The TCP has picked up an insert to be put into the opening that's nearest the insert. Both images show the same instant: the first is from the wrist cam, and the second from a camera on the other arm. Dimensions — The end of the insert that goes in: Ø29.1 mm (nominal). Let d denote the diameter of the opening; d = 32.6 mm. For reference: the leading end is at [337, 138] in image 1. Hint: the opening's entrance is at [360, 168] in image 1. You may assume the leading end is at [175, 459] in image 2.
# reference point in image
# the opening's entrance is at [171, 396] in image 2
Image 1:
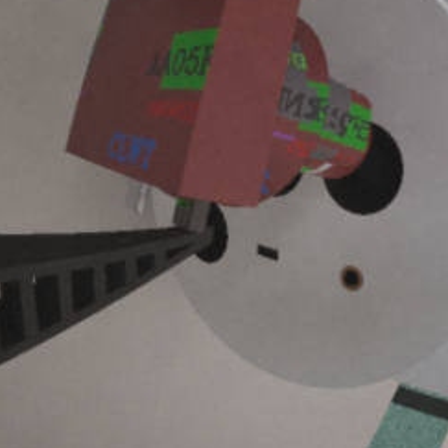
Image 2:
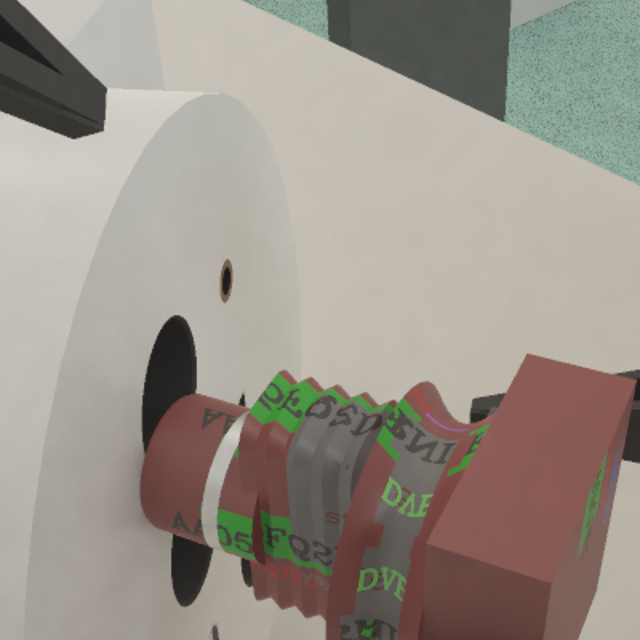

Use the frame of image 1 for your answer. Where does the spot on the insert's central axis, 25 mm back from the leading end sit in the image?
[294, 123]
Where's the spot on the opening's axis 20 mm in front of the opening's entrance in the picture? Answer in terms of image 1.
[327, 172]
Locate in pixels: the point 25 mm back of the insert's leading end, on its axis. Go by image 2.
[284, 494]
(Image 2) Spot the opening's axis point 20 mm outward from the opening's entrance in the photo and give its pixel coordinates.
[263, 406]
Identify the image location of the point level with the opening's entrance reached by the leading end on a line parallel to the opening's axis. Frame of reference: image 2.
[161, 458]
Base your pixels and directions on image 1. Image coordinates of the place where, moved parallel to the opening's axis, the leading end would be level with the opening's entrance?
[342, 138]
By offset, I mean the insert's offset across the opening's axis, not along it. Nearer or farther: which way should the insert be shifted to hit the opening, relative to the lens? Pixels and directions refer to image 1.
Nearer
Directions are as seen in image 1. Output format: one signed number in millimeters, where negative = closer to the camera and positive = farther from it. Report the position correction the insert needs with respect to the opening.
-7
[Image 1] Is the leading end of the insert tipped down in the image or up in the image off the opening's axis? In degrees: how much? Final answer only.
12° down
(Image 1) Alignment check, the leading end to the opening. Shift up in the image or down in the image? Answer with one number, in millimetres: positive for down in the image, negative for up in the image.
11
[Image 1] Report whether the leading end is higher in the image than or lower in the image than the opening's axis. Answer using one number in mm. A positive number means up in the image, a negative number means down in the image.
11
